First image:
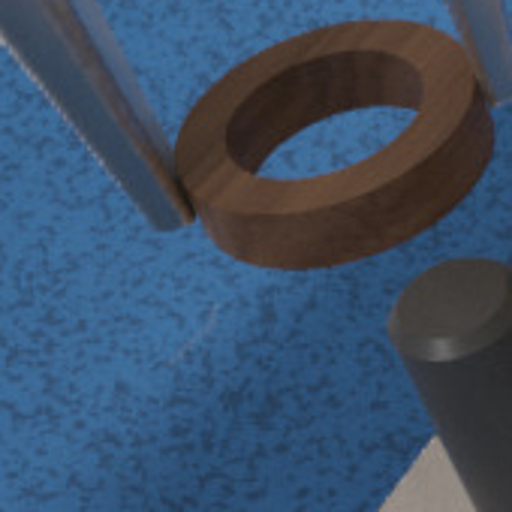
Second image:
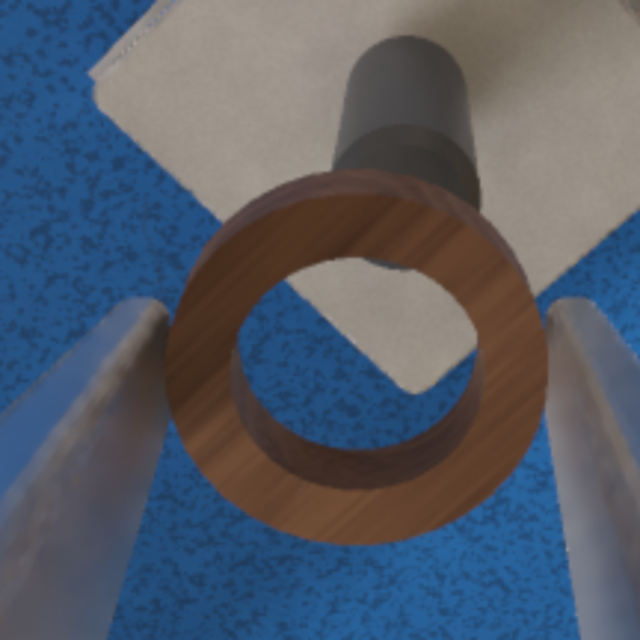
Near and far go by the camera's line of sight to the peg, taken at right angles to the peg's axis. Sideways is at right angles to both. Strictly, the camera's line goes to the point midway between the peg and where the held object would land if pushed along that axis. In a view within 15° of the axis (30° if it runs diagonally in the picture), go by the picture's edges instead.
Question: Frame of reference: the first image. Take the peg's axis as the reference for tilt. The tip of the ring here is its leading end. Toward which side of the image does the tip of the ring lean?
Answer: Left
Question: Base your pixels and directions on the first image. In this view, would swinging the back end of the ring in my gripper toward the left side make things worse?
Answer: No
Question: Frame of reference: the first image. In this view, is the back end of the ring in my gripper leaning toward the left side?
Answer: No
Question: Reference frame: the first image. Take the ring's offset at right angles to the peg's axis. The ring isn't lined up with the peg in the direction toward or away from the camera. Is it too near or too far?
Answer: Too near
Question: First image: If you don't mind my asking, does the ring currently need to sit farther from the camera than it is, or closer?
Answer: farther
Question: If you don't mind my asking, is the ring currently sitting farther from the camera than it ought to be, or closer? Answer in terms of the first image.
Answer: closer
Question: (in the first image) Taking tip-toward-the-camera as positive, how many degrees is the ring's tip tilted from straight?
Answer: 2.4 degrees
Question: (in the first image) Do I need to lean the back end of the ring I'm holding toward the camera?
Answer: Yes.
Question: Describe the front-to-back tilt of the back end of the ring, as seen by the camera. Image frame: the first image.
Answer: Leaning away from the camera
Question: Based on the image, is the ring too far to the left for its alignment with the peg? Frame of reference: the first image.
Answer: Yes
